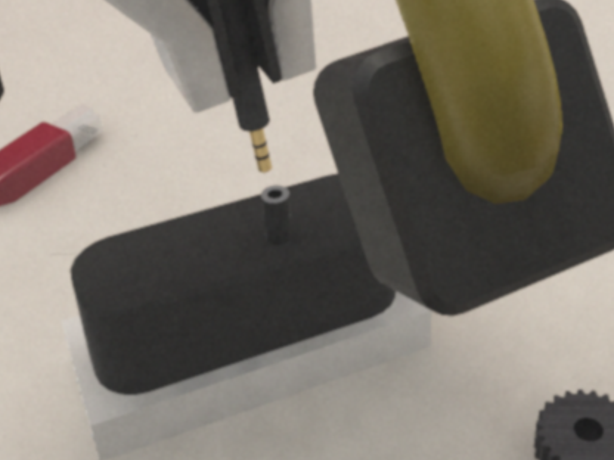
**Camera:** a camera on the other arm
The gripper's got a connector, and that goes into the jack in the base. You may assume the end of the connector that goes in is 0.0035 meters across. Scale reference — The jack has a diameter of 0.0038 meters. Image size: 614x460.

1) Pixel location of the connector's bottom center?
[265, 169]

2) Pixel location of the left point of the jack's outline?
[267, 194]

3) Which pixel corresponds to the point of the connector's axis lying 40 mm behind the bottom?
[231, 26]

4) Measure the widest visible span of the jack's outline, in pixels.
15 px

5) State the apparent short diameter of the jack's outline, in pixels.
10 px

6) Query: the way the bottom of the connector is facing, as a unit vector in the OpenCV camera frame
[0.12, 0.82, 0.56]

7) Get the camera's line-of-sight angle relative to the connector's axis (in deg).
54 degrees

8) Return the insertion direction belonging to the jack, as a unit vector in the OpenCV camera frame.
[0.01, 0.83, 0.56]

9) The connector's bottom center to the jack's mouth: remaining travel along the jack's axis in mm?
10.2 mm

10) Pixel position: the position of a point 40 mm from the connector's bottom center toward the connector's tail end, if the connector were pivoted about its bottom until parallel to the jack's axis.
[252, 25]

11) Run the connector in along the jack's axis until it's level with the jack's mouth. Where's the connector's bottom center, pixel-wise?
[268, 202]

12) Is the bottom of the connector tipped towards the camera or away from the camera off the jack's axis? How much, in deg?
towards, 1 degree

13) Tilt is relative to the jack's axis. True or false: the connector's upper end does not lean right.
true

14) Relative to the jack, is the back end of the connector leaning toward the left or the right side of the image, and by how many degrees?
Toward the left side, 6 degrees

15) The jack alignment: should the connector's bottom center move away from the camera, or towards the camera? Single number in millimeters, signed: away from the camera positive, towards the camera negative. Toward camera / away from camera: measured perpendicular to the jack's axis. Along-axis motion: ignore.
3.2
